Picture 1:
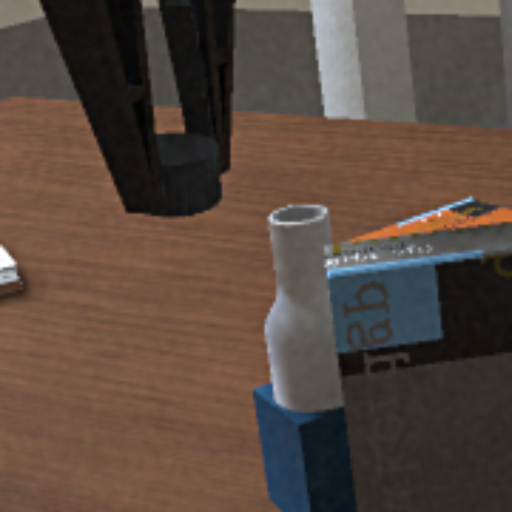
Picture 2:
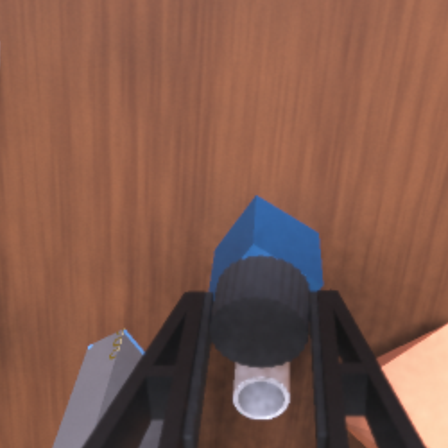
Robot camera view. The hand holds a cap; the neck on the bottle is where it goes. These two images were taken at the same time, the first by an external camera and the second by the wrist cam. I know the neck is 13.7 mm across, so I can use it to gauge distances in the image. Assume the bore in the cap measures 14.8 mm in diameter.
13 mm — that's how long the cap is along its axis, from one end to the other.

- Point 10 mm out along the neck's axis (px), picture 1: [292, 172]
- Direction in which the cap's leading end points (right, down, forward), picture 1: [-0.05, 0.91, 0.42]
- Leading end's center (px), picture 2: [263, 291]
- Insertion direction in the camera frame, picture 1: [0.06, 0.94, 0.32]
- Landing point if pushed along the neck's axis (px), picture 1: [178, 205]
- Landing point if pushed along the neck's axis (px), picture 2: [263, 287]
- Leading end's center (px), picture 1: [177, 199]
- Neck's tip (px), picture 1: [298, 213]
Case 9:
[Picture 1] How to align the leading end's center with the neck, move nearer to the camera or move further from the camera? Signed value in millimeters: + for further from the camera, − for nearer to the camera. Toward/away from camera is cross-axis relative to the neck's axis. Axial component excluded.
-18.9
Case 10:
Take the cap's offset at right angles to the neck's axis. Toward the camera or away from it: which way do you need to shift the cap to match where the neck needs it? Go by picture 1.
Toward
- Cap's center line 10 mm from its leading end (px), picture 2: [259, 324]
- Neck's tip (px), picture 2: [261, 399]
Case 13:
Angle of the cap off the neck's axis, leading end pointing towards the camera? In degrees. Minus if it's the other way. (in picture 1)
-7
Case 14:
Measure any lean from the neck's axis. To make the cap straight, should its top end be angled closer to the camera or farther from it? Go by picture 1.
It should be angled farther from the camera.
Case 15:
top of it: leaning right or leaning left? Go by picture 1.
right
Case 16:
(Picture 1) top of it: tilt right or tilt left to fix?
left
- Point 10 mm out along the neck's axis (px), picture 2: [260, 429]
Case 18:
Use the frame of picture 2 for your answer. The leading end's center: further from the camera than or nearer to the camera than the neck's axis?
Nearer
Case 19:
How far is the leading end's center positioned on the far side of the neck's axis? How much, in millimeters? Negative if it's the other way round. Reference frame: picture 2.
-32.4
